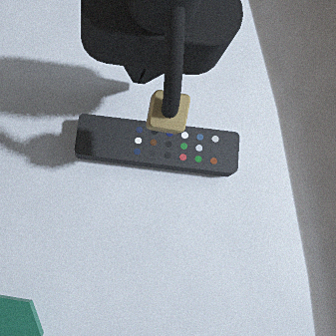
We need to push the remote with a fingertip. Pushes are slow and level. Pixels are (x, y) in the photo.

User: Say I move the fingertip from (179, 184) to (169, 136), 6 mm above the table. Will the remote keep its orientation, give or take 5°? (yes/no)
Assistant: no
